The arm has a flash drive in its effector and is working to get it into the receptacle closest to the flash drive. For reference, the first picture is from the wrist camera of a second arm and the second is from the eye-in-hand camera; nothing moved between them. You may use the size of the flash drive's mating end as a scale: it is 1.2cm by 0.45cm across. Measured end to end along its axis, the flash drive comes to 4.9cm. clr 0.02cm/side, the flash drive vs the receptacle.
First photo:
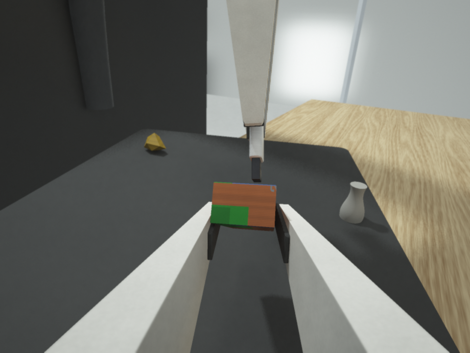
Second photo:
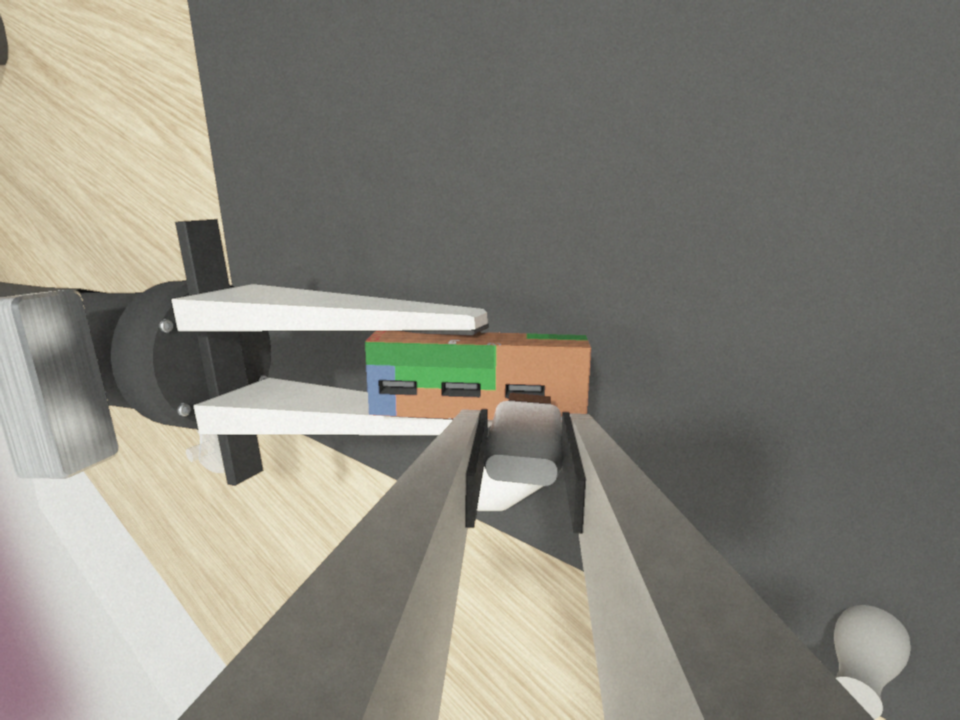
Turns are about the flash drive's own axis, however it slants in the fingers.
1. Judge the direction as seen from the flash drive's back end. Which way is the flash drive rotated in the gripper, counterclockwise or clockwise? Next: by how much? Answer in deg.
2° clockwise
